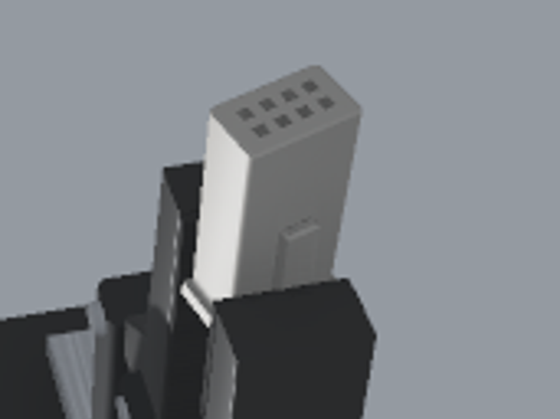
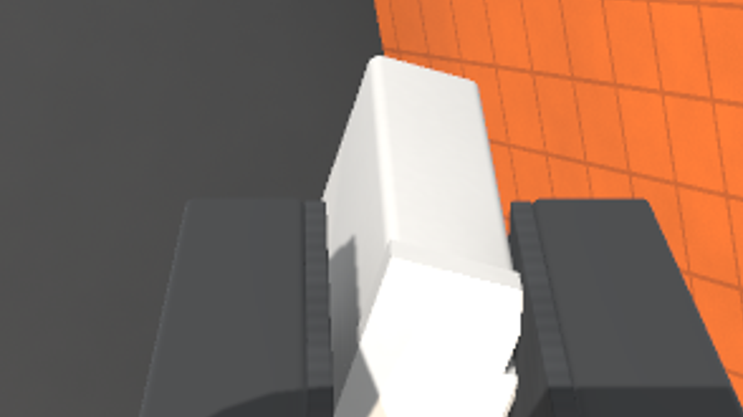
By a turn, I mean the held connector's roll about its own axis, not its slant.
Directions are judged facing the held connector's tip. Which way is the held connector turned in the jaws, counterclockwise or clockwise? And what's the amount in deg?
Counterclockwise, 16 degrees
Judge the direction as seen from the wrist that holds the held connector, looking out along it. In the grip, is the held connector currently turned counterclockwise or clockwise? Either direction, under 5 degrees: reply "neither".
Clockwise
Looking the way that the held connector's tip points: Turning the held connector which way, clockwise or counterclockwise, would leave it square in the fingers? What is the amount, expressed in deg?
Counterclockwise, 16 degrees
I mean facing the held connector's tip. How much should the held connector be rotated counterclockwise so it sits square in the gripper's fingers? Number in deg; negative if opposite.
-16
